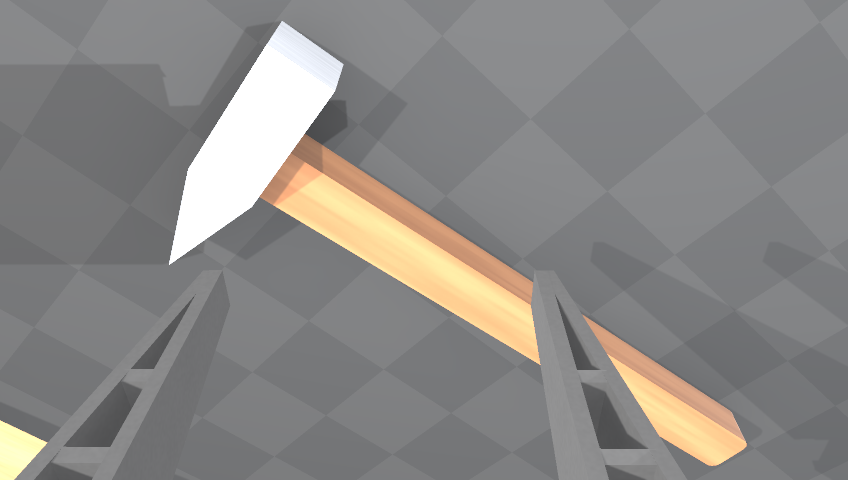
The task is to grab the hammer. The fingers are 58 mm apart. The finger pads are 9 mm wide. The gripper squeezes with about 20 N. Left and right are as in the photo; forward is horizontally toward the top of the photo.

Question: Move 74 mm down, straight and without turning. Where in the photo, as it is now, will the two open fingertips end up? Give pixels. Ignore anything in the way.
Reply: (293, 125) and (499, 124)

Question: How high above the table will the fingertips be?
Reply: 37 mm

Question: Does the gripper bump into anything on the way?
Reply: No
